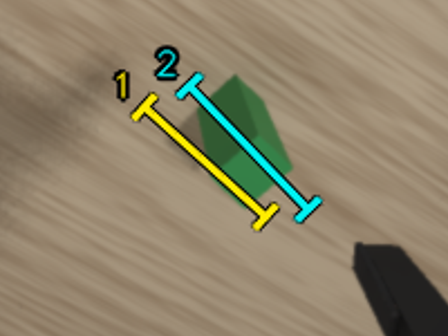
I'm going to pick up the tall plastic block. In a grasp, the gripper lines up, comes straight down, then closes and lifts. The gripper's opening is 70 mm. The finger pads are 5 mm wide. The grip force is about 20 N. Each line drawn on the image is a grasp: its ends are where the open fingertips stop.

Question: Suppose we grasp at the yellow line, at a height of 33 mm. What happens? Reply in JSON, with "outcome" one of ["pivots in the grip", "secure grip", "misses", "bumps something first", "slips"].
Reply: {"outcome": "misses"}
